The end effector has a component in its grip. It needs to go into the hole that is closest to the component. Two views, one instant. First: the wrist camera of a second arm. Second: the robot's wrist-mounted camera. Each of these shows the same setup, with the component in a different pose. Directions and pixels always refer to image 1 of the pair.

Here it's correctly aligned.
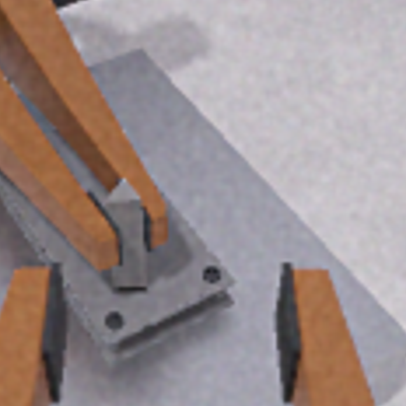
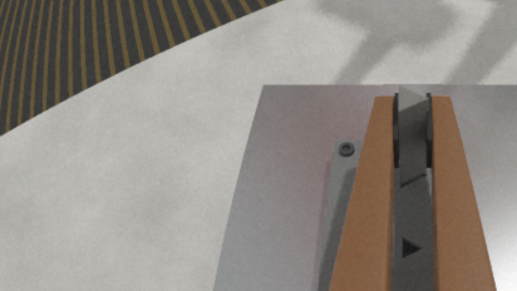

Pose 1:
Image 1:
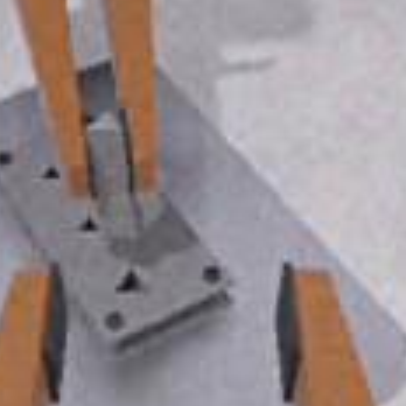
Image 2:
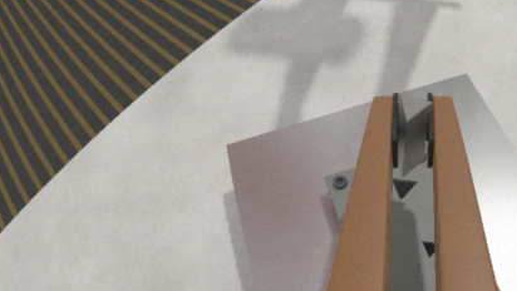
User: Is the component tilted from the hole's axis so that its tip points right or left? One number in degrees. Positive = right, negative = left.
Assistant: 3
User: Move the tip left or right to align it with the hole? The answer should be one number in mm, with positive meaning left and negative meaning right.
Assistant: -1.6
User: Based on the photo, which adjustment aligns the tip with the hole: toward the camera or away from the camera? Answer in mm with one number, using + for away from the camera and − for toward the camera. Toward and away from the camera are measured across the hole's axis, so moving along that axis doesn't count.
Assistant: -2.8
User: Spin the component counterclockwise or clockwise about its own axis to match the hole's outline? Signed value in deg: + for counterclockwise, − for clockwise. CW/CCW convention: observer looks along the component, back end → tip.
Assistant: 9
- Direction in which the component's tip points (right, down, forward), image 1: [0.06, 0.69, 0.72]
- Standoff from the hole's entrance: 22.2 mm

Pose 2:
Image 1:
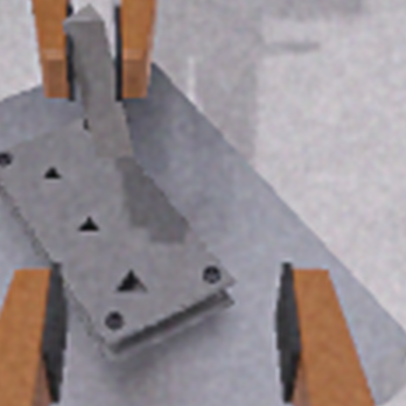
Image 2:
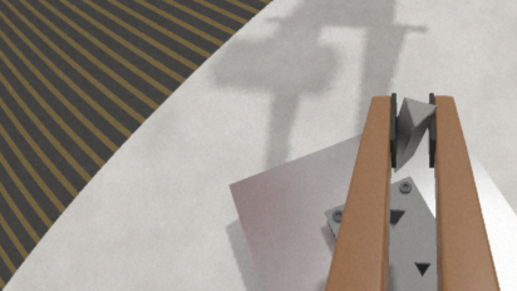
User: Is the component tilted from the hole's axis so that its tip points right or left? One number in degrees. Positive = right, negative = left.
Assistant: 7
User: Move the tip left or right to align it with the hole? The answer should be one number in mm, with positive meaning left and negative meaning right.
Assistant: -0.8
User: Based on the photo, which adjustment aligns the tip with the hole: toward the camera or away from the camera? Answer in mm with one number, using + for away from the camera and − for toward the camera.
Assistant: -1.8
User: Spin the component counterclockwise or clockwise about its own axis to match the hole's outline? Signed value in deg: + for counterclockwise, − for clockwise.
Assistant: 8
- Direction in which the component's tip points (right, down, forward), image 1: [0.15, 0.73, 0.67]
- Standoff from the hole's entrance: 55.2 mm

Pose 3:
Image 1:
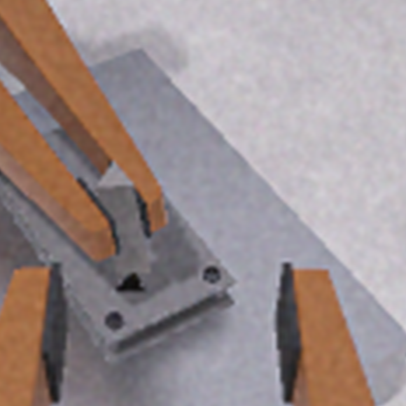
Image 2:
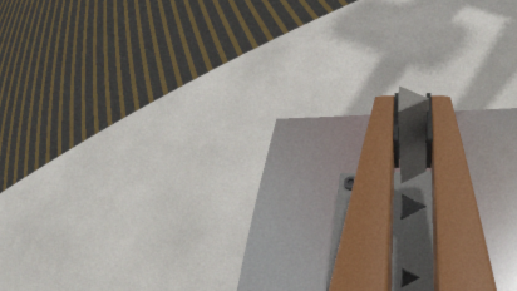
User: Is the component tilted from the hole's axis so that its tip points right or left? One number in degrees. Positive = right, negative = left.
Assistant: 5
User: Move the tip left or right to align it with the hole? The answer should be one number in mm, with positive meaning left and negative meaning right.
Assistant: 1.3
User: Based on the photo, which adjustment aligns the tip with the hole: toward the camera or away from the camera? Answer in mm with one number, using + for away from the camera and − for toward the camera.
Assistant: 5.7
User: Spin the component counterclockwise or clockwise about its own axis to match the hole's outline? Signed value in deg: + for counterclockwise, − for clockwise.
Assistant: -1
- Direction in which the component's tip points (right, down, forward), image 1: [0.09, 0.58, 0.81]
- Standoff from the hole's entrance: 15.5 mm

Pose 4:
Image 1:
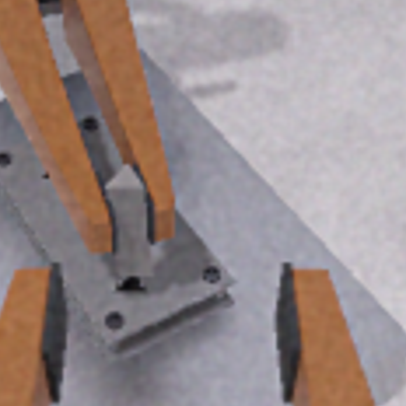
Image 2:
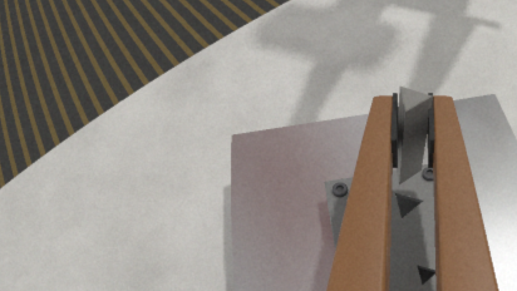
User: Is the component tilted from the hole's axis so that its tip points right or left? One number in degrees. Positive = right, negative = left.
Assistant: 2
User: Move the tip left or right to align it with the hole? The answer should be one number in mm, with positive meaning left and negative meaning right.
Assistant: 2.2
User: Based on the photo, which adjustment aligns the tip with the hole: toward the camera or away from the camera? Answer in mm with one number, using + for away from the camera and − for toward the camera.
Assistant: 5.1
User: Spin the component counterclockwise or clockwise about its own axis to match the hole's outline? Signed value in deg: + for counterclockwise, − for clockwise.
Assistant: 4
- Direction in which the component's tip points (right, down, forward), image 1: [0.04, 0.61, 0.79]
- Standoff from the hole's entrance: 13.1 mm

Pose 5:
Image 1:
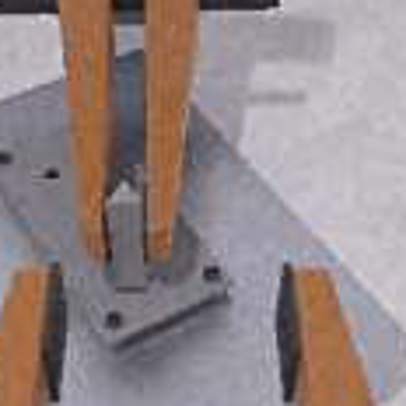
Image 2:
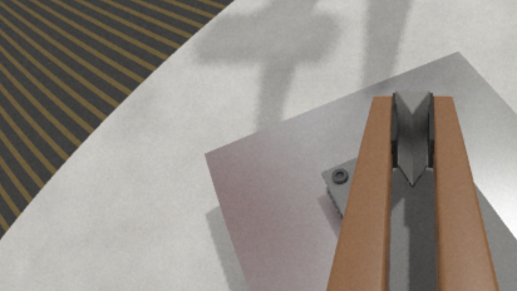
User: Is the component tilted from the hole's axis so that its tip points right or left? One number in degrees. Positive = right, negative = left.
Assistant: 0
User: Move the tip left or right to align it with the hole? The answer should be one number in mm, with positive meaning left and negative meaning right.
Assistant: -0.1
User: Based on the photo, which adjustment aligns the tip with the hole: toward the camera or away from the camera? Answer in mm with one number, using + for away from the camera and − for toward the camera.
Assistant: -0.1
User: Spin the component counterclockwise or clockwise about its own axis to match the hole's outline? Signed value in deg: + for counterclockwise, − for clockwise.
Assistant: 0
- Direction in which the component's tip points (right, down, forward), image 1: [0.01, 0.62, 0.78]
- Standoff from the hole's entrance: 0.5 mm
